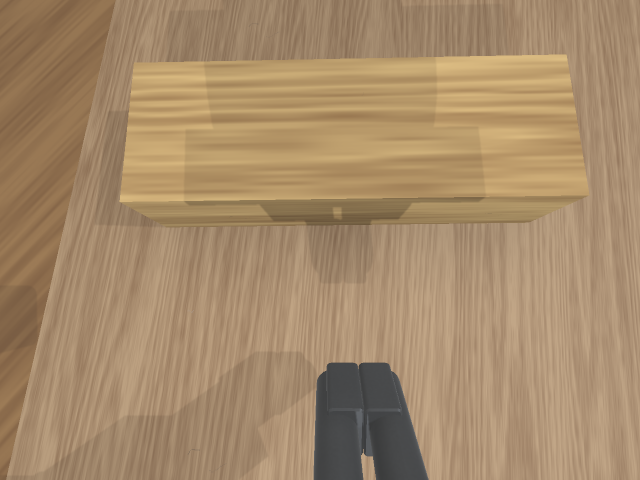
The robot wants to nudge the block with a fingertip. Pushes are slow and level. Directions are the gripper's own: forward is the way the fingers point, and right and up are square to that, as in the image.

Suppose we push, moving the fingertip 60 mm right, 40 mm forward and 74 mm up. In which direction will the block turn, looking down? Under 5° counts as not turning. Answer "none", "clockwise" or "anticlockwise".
anticlockwise
